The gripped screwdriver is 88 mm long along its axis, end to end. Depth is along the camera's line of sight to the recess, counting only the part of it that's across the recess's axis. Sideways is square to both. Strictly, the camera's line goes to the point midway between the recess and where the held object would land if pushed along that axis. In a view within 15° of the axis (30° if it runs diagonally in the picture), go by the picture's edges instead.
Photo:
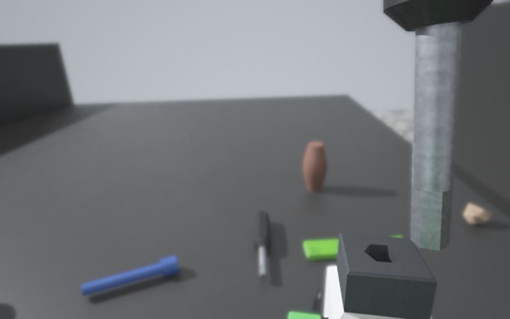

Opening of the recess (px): (382, 253)
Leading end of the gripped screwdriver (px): (429, 243)
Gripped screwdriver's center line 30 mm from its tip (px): (436, 50)
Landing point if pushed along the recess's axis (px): (426, 257)
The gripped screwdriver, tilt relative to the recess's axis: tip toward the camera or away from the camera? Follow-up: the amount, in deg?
Toward, 1°
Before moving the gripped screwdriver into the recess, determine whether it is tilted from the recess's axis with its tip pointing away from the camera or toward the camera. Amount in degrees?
Toward, 1°
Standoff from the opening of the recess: 2.6 mm
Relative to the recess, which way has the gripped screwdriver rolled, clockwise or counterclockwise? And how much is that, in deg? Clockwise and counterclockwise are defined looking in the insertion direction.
Clockwise, 19°
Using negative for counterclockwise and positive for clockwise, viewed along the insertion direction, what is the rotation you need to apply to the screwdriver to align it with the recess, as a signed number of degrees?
-19°
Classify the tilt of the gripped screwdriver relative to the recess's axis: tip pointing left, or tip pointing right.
Right
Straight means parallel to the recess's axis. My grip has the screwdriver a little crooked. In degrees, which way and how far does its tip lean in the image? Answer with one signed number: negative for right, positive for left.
-6°
